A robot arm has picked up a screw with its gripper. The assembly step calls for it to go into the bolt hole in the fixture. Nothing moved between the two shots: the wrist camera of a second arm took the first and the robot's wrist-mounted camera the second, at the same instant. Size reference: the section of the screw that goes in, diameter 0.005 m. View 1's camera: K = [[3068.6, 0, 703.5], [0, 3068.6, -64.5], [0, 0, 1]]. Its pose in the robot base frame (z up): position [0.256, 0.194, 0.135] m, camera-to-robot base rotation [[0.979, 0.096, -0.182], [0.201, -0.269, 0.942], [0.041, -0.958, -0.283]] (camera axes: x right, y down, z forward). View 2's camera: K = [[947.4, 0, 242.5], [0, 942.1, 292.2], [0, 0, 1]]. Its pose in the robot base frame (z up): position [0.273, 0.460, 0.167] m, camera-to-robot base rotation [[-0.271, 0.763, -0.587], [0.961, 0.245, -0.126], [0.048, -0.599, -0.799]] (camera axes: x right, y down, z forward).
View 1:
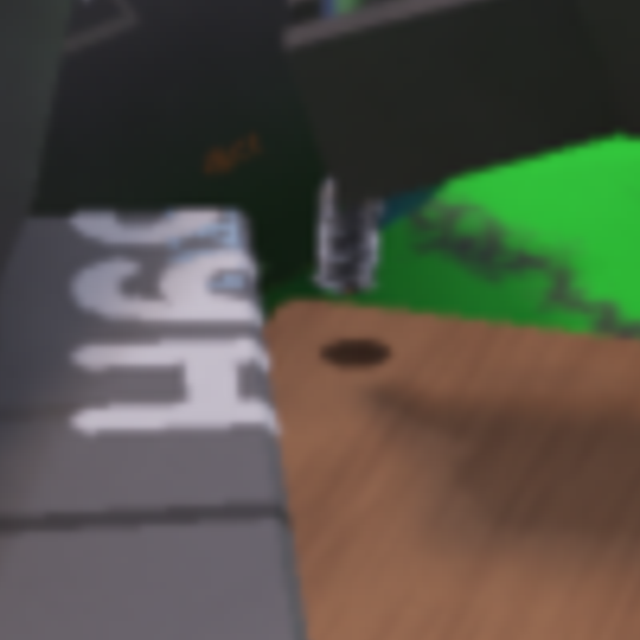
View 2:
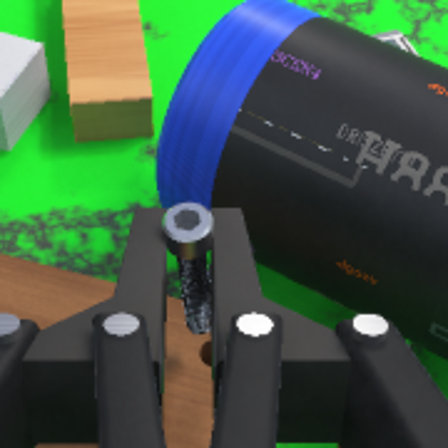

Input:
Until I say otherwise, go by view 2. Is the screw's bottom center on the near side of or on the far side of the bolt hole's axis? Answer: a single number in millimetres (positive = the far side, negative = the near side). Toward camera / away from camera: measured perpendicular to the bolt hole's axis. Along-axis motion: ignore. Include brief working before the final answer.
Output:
View 2: bottom at (200,323), bolt hole at (216,353)
View 1: bottom at (346,281), bolt hole at (356,353)
Let g be the gap along the axis, d the offset away from view 2's camera, and s the offset to the right in view 2
s ≈ -3.2 mm
In view 2 it looks 5.1 mm out along the axis: 0.55 g + 0.84 d + 0.01 s = 5.1
In view 1 it looks 6.2 mm out along the axis: 0.91 g + 0.02 d + 0.41 s = 6.2
Solving: g = 8.2 mm, d = 0.7 mm
Answer: 0.7
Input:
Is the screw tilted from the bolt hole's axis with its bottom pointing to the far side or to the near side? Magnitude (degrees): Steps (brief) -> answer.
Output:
Bottom at (200,323)
30 mm back along its center line: (187,220)
If it were straight, that would be at (202,211)
The difference has a component of 8.7 px to the near side
At about 4.92 px/mm, that's 8.7 / 4.92 = 1.8 mm
Its upper end leans asin(1.8 / 30) = 3° that way, so its bottom points to the far side
Answer: 3° to the far side
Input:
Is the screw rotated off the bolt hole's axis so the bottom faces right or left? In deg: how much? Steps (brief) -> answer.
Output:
Bottom at (200,323)
30 mm back along its center line: (187,220)
If it were straight, that would be at (202,211)
The difference has a component of 14.7 px left
At about 6.58 px/mm, that's 14.7 / 6.58 = 2.2 mm
Its upper end leans asin(2.2 / 30) = 4° that way, so its bottom points right
Answer: 4° right
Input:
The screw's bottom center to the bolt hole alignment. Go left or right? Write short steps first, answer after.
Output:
Bottom at (200,323), bolt hole at (216,353)
Gap along the axis ≈ 8.3 mm
Pushed straight in, it lands at (199,349)
Its miss has a component of 17.2 px left
Scale that way ≈ 5.41 px/mm
Offset = 17.2 / 5.41 = 3.2 mm
Answer: right
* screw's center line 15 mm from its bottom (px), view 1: (357,125)
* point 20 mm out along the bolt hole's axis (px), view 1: (358,142)
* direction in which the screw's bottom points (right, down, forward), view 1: [-0.10, 0.93, 0.35]
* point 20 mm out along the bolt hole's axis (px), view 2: (219,288)
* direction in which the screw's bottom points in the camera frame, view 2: [0.03, 0.55, 0.83]
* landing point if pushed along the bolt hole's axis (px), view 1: (345,368)
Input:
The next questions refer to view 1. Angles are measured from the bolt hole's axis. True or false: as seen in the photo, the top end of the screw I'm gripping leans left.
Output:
False
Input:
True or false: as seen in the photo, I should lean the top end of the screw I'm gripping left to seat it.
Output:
True
